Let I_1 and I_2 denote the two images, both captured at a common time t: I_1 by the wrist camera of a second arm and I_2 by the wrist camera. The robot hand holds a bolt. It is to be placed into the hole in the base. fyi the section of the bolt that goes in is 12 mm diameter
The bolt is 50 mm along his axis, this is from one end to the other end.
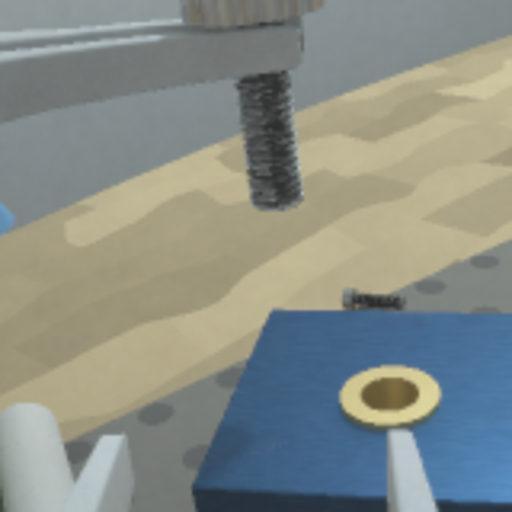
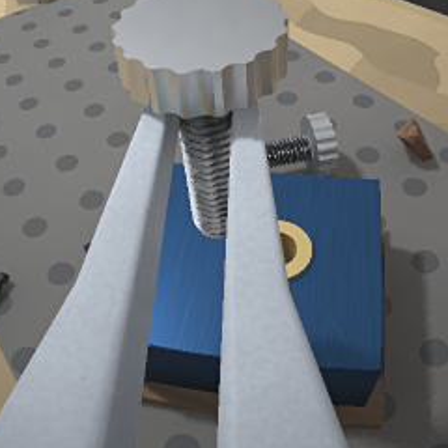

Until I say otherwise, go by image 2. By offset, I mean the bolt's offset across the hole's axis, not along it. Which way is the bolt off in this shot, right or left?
It's off to the left.
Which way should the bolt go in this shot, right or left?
It should go right.
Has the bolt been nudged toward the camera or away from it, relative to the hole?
Toward it
